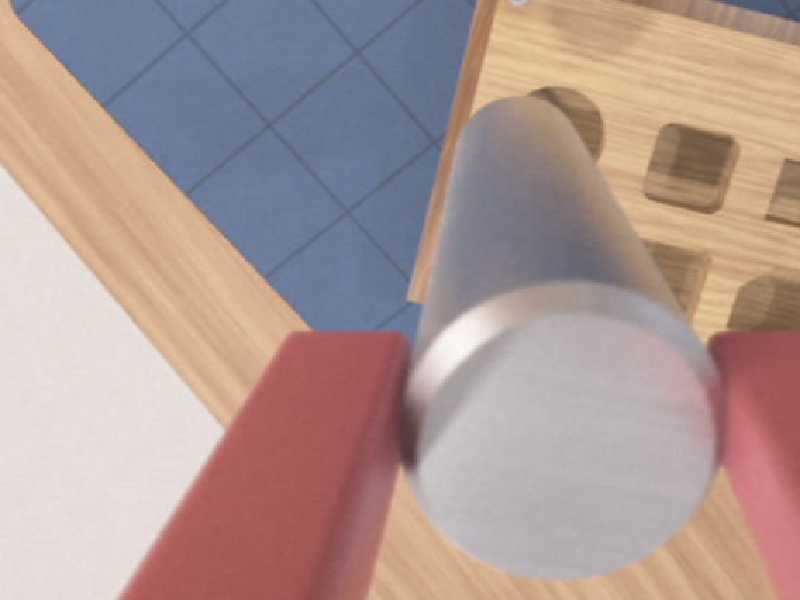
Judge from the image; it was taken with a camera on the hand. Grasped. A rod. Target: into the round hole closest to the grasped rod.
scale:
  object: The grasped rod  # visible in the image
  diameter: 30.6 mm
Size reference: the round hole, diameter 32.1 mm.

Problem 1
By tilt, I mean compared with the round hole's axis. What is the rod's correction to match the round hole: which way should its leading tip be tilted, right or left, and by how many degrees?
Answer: Right, 3 degrees

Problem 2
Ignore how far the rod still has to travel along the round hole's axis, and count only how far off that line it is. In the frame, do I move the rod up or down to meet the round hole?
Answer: down

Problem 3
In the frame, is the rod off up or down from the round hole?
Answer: up

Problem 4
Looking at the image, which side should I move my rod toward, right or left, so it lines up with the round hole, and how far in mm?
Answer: Right, 11 mm
